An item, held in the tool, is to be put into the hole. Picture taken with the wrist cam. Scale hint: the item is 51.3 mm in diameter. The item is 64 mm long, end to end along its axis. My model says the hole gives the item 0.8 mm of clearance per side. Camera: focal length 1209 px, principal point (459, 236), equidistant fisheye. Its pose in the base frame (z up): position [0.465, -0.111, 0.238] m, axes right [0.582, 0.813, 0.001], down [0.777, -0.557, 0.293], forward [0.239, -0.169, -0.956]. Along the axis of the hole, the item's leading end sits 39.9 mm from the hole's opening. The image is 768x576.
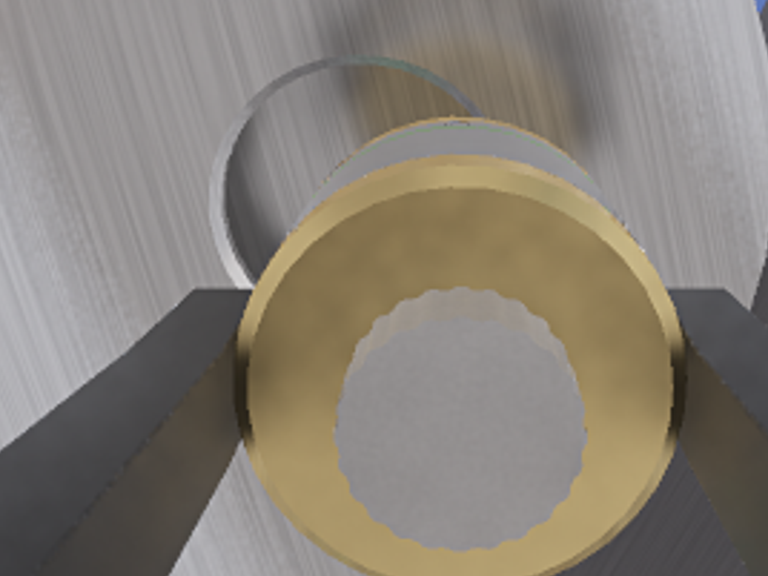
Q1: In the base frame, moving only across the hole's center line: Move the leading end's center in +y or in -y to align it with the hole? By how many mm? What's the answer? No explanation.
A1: -y, 14 mm

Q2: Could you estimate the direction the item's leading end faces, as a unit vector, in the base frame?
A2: [0.07, -0.05, -1.00]

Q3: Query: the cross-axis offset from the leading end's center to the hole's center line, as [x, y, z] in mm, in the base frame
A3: [-10.9, -14.2, 0.0]

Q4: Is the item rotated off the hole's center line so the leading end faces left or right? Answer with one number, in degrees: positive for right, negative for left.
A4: 1

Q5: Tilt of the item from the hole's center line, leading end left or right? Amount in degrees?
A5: Right, 1°

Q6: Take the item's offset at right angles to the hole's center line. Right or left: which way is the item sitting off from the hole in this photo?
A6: right

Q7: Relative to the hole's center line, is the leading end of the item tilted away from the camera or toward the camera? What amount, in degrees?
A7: Away, 5°
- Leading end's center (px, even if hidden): (459, 283)
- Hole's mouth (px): (361, 208)
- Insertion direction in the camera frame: [0.00, -0.29, 0.96]
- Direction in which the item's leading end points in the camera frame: [0.00, -0.21, 0.98]
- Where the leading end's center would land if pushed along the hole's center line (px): (458, 211)
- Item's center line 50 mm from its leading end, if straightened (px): (459, 430)
